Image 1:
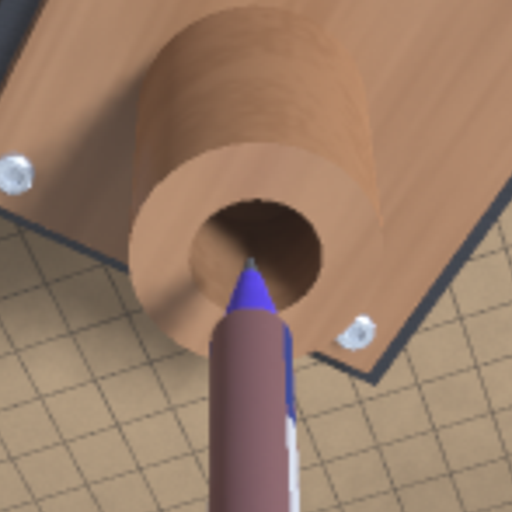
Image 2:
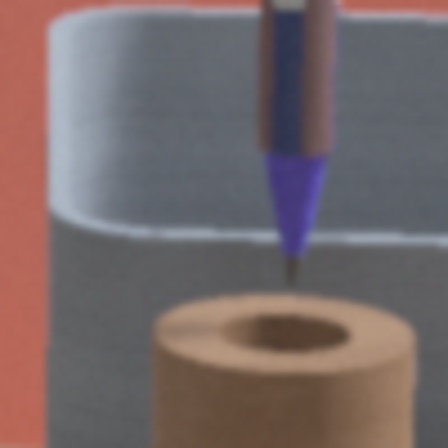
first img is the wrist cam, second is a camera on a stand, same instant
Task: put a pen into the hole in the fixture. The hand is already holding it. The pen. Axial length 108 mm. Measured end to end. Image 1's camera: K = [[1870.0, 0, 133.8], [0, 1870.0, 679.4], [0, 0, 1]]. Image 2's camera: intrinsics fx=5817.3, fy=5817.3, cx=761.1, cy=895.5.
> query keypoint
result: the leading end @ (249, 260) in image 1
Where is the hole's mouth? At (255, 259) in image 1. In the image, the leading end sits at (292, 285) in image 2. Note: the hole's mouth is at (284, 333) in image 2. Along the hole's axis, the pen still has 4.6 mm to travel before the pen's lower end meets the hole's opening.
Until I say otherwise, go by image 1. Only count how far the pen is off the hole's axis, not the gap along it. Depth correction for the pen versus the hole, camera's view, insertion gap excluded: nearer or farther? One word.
farther

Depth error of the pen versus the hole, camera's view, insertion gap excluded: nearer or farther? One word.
nearer

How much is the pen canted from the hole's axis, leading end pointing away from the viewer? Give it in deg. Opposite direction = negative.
0.0

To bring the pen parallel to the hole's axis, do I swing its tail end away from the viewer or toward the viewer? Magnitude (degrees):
0.0°
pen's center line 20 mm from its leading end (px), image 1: (251, 369)
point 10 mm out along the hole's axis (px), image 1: (257, 309)
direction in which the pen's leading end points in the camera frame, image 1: [0.03, -0.70, 0.71]
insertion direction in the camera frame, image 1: [0.03, -0.70, 0.71]
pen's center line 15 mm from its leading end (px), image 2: (295, 149)
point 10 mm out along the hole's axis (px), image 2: (286, 243)
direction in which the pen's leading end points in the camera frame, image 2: [-0.05, 0.93, 0.38]
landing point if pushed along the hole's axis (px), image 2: (291, 326)
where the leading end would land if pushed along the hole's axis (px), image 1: (248, 238)

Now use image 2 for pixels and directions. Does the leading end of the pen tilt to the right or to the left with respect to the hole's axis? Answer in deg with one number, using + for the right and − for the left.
0.2
